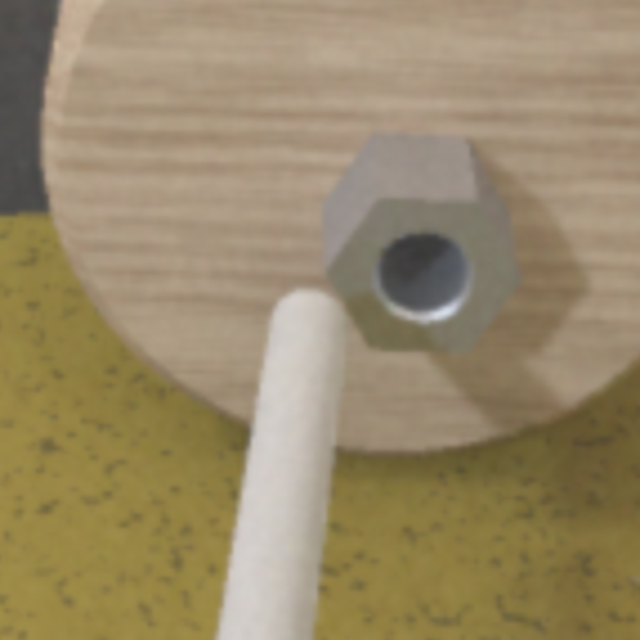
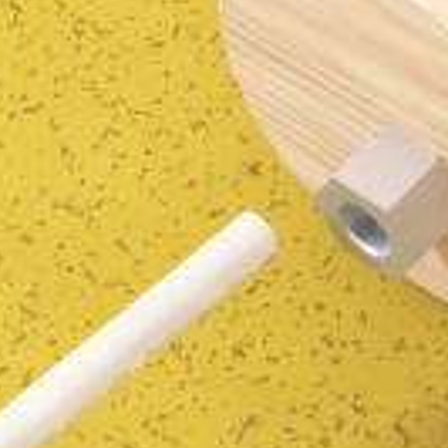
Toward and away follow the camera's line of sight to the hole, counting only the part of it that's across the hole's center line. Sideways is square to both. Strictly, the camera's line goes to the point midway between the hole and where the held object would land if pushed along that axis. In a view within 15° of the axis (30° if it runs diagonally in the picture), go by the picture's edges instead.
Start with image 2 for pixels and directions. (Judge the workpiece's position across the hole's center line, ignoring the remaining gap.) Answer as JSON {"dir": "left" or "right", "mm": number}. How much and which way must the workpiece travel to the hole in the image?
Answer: {"dir": "right", "mm": 9}

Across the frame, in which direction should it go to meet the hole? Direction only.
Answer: right

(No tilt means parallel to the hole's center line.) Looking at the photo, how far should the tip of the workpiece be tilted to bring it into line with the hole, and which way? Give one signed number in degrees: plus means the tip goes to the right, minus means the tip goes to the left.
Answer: -5°

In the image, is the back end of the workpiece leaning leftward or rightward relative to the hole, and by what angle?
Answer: Leftward, 5°
